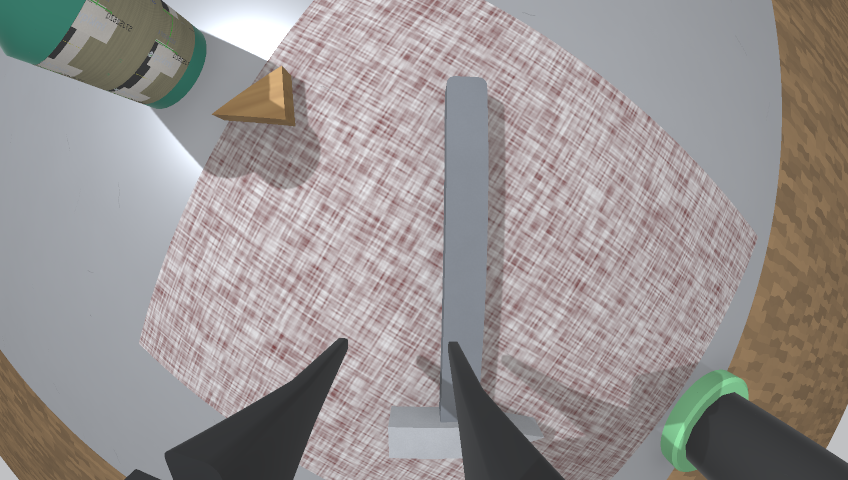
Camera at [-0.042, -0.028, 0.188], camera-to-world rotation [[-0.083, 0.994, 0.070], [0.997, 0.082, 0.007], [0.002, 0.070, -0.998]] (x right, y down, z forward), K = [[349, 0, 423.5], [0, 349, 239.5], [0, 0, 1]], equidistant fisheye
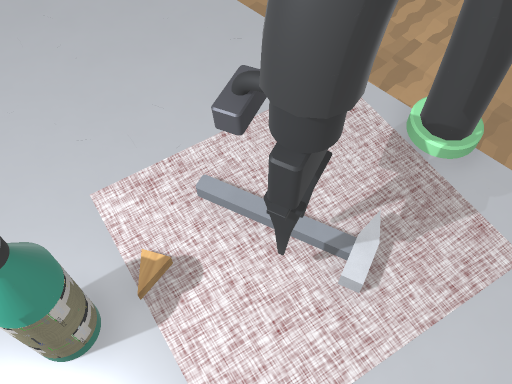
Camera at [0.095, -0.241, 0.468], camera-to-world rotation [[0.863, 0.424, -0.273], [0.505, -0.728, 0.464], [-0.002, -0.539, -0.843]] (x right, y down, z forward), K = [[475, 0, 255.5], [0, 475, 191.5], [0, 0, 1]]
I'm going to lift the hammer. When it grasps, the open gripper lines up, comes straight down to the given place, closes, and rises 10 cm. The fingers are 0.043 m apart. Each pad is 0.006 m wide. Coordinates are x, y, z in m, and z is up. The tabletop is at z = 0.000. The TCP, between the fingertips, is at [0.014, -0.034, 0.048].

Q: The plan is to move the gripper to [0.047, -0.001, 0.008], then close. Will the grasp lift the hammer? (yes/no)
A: yes
